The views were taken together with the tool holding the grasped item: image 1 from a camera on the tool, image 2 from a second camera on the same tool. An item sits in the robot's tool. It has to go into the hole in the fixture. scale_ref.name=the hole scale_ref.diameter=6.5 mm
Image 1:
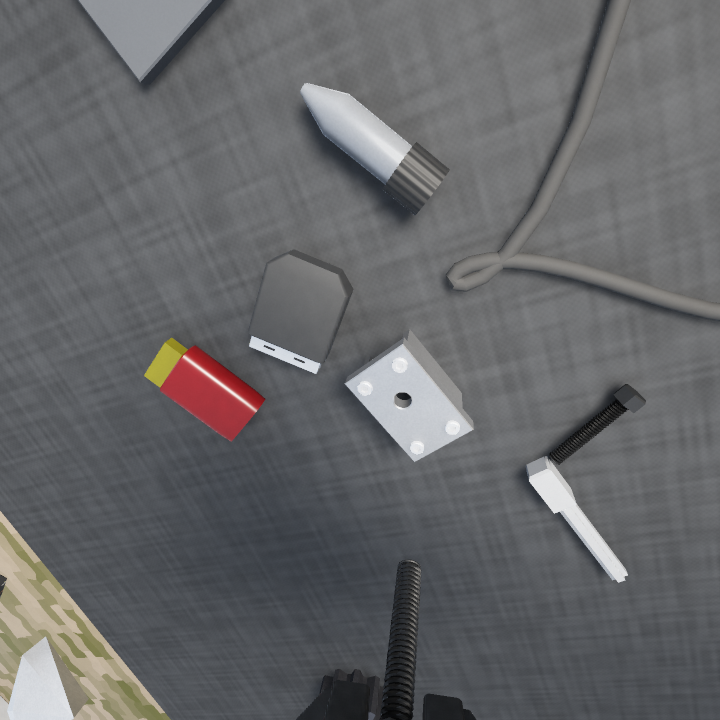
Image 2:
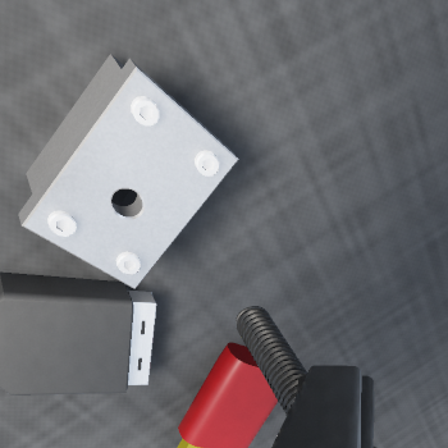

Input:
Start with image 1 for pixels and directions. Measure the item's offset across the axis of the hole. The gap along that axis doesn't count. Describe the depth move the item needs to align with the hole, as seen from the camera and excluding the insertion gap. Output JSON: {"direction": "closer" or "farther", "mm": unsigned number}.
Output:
{"direction": "closer", "mm": 8}

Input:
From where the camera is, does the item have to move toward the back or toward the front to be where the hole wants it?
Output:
front

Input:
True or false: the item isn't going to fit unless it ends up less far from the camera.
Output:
True

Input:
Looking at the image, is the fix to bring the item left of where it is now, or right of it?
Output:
The fix is to bring it left.

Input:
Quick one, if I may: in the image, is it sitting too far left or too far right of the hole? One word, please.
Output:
right
